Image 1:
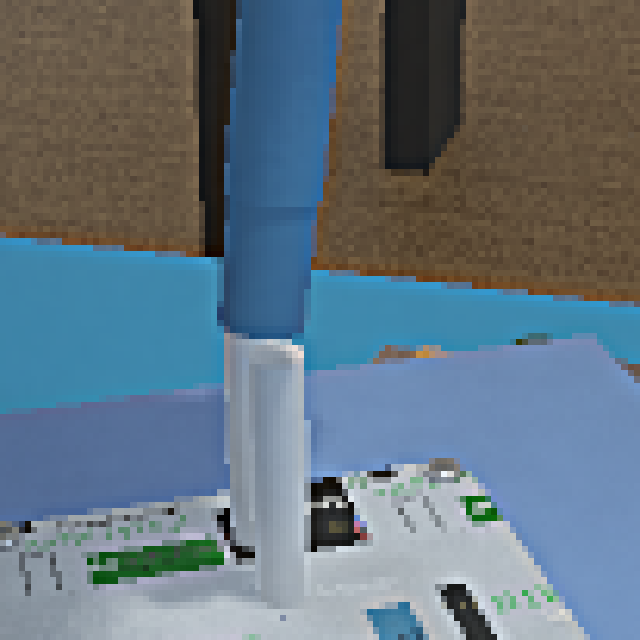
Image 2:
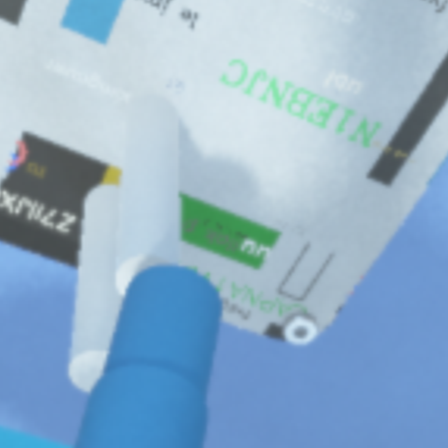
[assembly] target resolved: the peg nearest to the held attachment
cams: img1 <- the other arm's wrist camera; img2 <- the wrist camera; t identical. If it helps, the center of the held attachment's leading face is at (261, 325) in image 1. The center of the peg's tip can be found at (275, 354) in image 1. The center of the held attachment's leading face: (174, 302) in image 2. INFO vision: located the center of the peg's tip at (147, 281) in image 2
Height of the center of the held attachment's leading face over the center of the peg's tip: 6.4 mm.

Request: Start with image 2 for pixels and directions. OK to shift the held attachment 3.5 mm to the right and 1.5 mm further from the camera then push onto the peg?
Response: No. That move goes the wrong way. Swing the held attachment's tail end 8.8° to the right, pivoting on its leading end. Move the held attachment 3.5 mm to the left and 1.5 mm further from the camera. Then slide it straight on.
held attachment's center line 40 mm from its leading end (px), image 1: (285, 56)
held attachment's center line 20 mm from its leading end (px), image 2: (148, 410)
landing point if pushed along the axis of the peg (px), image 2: (173, 273)
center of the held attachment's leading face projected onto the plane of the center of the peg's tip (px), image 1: (262, 364)
